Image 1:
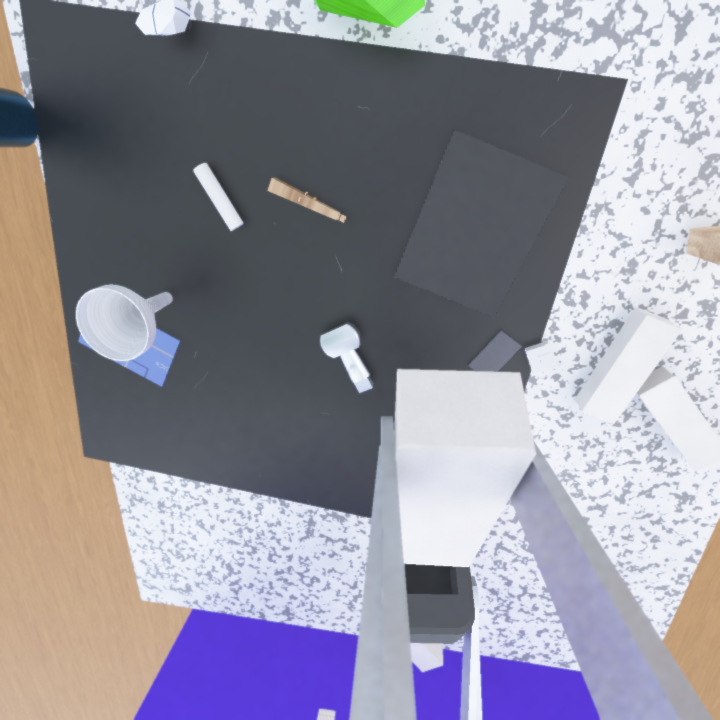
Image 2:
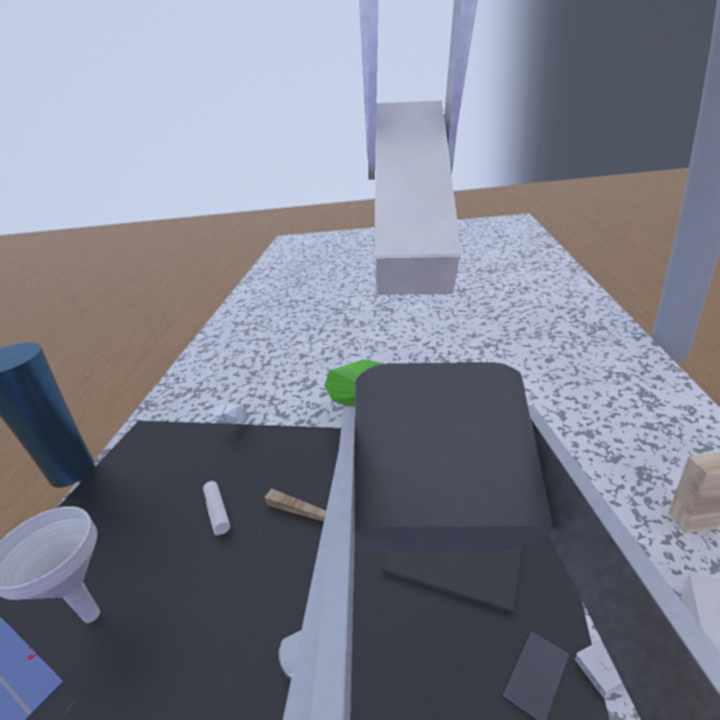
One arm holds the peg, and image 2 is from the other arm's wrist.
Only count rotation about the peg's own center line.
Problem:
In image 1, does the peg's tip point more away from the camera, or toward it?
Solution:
away
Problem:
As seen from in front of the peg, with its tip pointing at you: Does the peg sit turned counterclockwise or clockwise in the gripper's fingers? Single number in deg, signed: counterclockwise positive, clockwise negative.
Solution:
3
